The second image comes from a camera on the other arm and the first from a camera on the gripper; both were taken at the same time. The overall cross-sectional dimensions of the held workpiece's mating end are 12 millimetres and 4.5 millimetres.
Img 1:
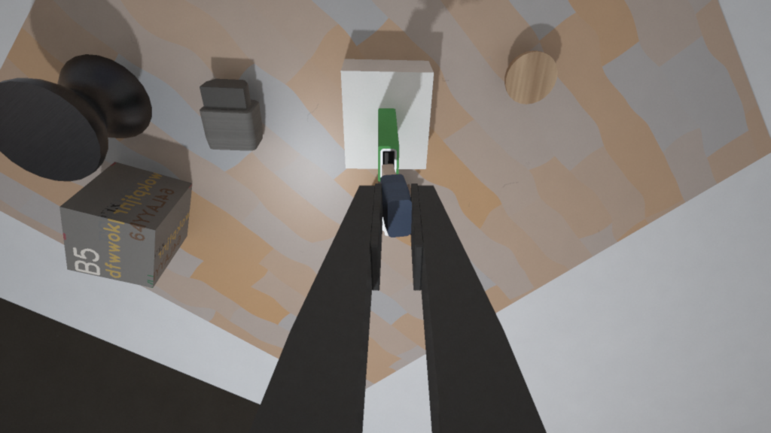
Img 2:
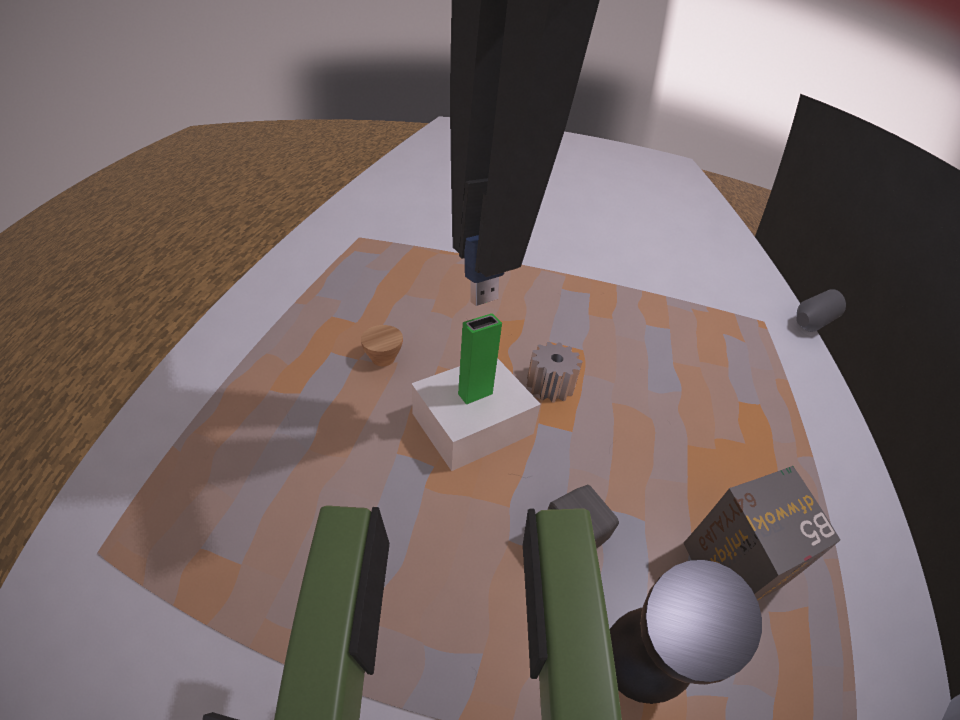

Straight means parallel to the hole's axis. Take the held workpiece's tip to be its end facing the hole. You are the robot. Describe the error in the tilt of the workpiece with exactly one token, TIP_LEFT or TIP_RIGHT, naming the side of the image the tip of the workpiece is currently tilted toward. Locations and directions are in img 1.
TIP_LEFT
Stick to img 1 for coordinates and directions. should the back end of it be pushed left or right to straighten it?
left
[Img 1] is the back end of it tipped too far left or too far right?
right
